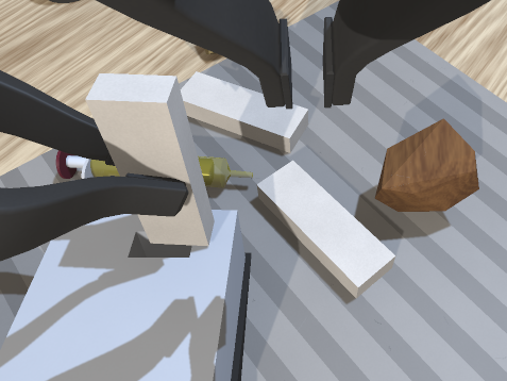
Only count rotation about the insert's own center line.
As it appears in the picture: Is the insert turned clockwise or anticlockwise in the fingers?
Clockwise
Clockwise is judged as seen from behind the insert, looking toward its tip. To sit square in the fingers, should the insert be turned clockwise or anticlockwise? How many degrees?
Anticlockwise, 29°
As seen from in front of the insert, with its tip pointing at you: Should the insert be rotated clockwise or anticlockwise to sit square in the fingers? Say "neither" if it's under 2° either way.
Clockwise
